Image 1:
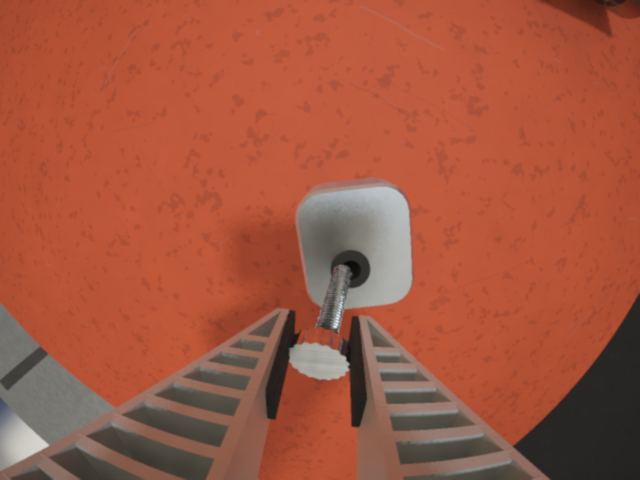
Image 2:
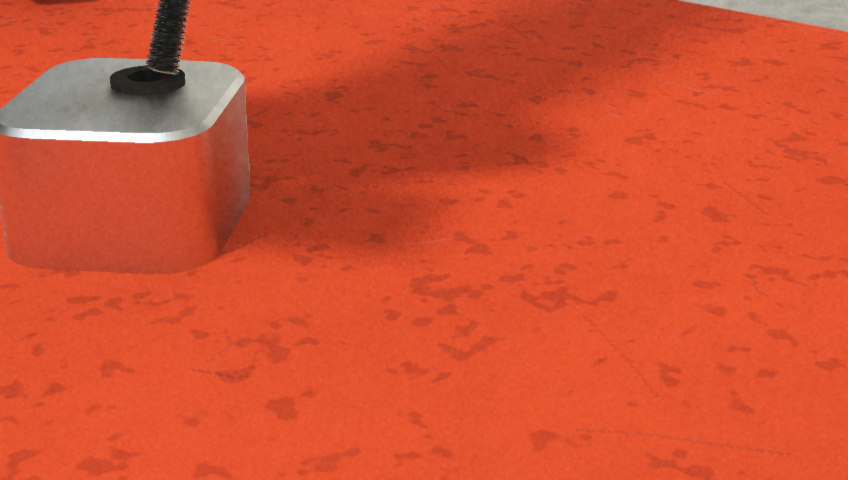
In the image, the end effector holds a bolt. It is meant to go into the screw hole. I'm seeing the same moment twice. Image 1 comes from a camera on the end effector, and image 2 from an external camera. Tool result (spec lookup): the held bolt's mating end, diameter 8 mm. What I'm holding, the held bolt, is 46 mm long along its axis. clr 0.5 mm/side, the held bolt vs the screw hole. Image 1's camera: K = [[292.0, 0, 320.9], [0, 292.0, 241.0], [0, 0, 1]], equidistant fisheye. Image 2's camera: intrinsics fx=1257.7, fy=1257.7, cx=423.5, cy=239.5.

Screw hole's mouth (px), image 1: (350, 270)
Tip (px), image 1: (342, 272)
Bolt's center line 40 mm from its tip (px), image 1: (322, 347)
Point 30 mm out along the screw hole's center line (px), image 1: (354, 305)
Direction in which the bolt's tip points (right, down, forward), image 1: [0.21, -0.51, 0.83]
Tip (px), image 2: (161, 71)
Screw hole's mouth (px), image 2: (147, 75)
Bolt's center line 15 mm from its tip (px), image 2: (173, 6)
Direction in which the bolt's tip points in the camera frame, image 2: [-0.22, 0.95, 0.21]
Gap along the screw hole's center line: 1.2 mm
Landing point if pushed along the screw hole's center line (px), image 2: (161, 76)
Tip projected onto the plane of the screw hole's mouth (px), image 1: (342, 271)
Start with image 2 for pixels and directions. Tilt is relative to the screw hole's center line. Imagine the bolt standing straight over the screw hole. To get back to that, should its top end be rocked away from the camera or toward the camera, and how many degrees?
Toward the camera, 9 degrees.
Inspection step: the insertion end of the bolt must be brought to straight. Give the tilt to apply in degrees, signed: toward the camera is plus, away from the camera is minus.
-9°
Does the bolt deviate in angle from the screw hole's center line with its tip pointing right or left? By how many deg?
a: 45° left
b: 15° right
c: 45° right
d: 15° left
d
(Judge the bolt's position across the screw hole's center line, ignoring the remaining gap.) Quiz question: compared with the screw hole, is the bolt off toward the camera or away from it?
Toward it
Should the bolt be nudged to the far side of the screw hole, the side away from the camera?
Yes
